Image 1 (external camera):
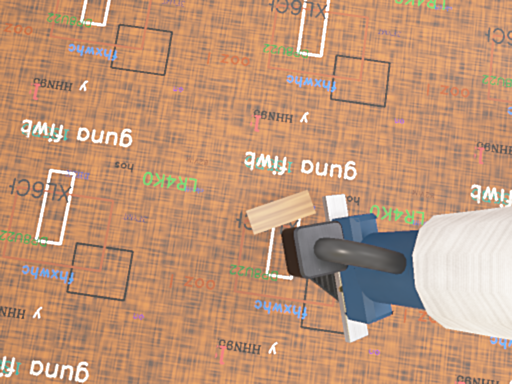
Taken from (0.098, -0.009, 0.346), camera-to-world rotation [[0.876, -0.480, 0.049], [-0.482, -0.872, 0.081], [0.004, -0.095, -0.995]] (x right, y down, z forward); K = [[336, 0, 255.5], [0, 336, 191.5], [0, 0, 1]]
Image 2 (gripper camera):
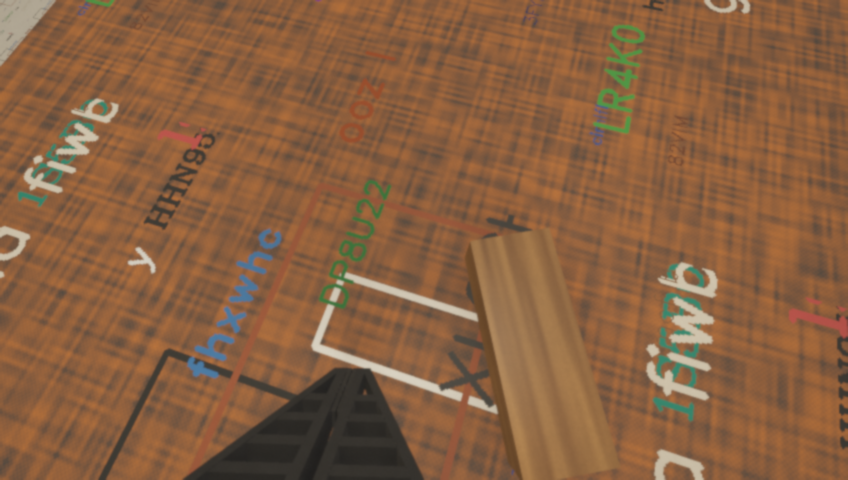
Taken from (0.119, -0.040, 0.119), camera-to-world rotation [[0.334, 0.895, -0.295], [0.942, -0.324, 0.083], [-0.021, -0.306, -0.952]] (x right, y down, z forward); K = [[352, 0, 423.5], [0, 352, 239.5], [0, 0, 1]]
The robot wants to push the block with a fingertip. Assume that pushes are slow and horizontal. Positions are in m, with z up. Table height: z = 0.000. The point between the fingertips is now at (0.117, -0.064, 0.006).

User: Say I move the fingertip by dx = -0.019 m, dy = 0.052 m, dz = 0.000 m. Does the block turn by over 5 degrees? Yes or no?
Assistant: Yes

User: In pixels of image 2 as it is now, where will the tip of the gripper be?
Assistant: (488, 261)
